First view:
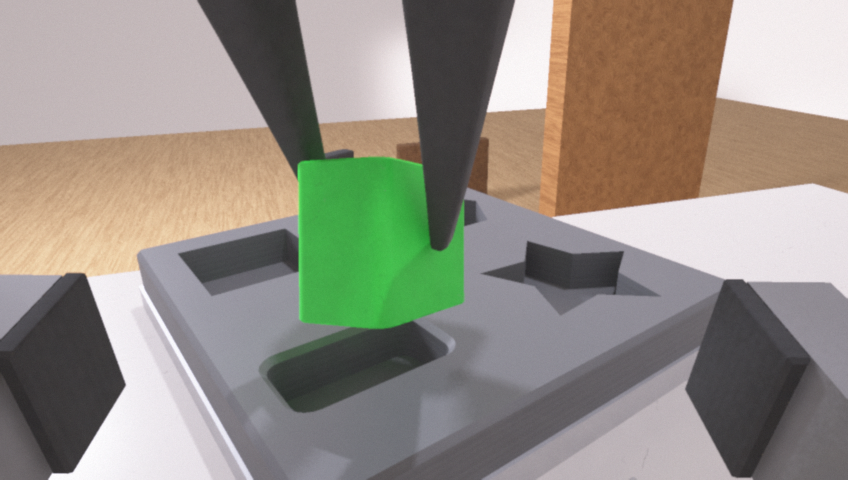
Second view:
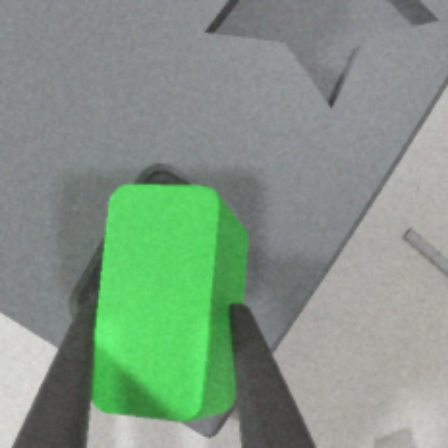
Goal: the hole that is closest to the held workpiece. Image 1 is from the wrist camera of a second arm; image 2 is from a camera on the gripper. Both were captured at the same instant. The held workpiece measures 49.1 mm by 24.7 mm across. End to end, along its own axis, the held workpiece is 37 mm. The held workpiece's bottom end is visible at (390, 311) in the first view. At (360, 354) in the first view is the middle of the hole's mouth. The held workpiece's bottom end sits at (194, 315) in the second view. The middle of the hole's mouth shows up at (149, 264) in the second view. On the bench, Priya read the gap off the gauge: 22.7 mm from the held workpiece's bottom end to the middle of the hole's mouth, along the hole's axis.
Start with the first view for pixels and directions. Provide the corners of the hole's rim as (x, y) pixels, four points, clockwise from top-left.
(259, 363), (406, 310), (456, 345), (298, 413)

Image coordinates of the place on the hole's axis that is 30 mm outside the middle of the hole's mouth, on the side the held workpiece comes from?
(354, 263)

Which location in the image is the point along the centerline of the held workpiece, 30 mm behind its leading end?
(389, 195)

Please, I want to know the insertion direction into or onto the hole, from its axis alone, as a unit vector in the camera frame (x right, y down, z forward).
[0.01, 0.93, 0.38]

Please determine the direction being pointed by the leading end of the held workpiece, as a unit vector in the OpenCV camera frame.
[0.00, 1.00, 0.02]

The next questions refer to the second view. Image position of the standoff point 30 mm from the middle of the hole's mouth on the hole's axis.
(130, 286)

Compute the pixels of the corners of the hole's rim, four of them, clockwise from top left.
(154, 163), (237, 213), (146, 359), (68, 312)

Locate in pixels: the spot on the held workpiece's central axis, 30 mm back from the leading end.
(163, 303)

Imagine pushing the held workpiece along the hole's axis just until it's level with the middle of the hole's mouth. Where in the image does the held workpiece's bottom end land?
(202, 295)

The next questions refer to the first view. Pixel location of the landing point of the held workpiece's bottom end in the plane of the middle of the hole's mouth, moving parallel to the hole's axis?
(393, 383)

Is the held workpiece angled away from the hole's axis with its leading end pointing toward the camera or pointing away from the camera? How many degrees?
toward, 21°

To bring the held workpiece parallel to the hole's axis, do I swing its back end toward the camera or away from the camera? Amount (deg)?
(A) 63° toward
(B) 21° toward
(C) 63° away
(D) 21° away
B

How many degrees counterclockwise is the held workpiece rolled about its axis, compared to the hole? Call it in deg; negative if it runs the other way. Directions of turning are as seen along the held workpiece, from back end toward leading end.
29

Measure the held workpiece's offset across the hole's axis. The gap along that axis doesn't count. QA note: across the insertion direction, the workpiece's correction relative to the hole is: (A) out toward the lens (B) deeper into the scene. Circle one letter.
B

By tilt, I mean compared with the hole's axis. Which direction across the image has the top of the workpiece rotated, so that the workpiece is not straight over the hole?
Right

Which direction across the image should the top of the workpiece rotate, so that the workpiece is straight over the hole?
Left
